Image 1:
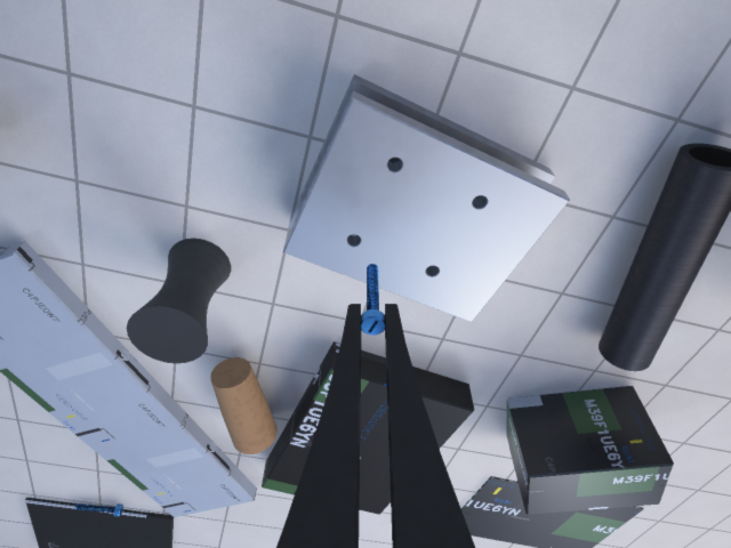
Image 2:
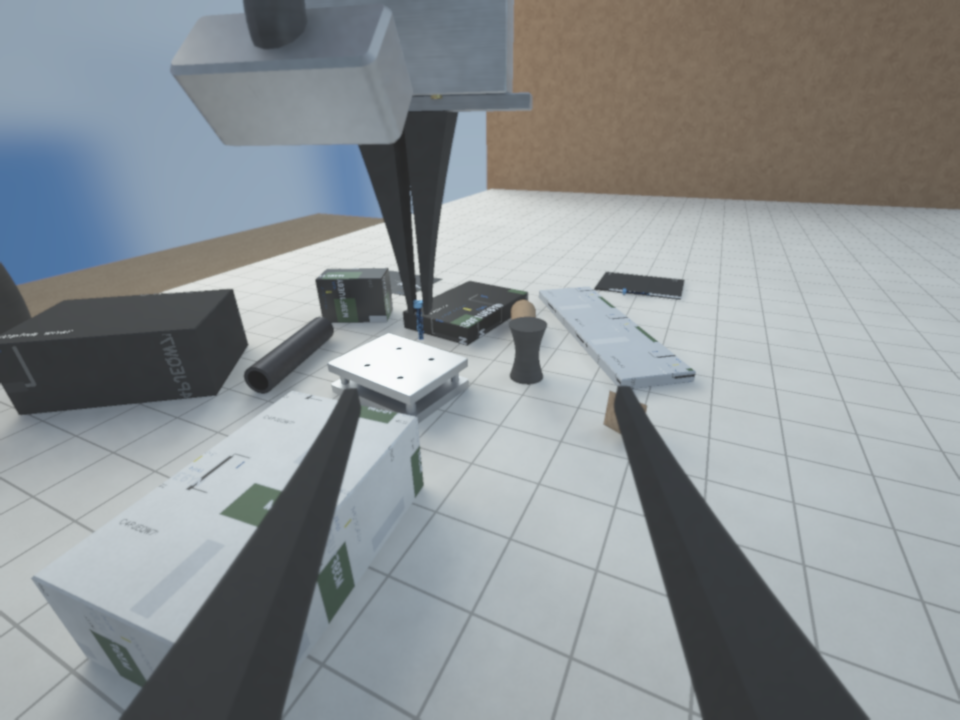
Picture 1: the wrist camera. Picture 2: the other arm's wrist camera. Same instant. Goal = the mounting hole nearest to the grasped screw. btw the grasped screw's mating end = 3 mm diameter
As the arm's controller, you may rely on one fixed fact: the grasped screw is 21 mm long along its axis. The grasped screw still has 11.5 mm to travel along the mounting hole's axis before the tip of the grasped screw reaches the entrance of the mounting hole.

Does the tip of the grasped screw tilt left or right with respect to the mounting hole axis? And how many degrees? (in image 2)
left, 0.1°
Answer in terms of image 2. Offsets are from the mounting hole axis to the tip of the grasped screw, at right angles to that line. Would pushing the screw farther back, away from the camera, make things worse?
Yes
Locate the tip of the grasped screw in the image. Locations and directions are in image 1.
(372, 267)
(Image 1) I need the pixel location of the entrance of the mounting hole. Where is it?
(353, 240)
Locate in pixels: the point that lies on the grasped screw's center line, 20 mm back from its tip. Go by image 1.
(373, 322)
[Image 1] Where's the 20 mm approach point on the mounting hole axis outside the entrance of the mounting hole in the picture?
(351, 287)
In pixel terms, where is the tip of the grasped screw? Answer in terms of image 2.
(421, 339)
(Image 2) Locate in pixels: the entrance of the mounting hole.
(431, 359)
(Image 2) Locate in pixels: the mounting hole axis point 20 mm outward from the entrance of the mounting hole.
(428, 325)
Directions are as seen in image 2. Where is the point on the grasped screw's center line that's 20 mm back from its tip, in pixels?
(418, 304)
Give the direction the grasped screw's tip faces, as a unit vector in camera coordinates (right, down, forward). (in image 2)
[0.02, 0.89, 0.46]
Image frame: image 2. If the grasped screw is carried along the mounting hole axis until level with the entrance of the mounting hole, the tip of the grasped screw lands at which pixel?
(422, 358)
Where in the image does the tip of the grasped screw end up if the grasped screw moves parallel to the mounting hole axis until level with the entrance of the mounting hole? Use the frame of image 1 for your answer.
(372, 242)
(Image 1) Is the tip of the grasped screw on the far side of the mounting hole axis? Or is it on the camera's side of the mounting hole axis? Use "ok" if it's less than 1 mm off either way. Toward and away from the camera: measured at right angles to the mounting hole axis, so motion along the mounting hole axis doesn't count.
ok
